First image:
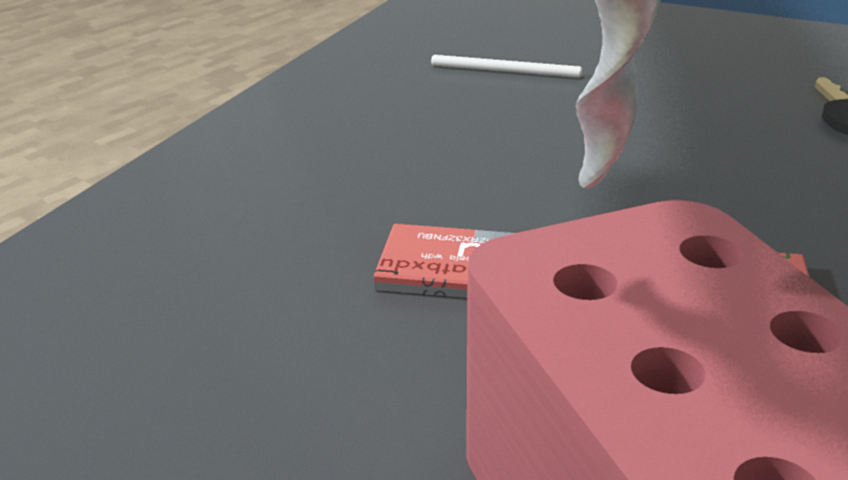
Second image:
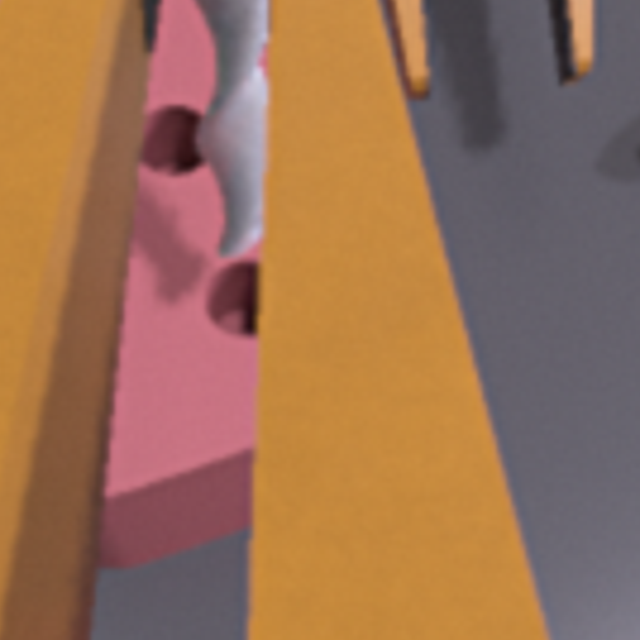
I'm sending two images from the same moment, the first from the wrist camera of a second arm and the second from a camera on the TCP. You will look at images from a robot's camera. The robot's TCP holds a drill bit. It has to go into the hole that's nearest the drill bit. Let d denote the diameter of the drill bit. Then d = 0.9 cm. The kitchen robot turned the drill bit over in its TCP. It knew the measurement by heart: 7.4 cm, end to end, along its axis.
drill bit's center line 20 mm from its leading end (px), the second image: [236, 108]
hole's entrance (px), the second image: [247, 298]
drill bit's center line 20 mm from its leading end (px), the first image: [611, 77]
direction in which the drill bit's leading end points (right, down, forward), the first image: [0.03, 0.60, 0.80]
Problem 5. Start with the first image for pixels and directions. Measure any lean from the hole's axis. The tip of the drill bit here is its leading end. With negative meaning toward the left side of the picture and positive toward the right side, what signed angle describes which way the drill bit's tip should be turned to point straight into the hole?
+3°
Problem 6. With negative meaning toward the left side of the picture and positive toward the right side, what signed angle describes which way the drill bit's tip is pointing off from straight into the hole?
-3°
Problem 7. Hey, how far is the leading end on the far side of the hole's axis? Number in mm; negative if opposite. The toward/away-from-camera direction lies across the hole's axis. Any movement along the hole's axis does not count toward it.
0.0
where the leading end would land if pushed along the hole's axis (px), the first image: [585, 281]
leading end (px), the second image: [242, 234]
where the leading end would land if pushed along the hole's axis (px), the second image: [247, 298]
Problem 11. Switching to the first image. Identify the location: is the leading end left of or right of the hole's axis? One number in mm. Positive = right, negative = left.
0.0
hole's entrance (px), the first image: [585, 281]
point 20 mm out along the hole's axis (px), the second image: [242, 241]
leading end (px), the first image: [595, 169]
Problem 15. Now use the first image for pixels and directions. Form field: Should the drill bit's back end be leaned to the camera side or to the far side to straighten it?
The back end should be leaned 21° to the far side.
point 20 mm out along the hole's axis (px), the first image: [594, 179]
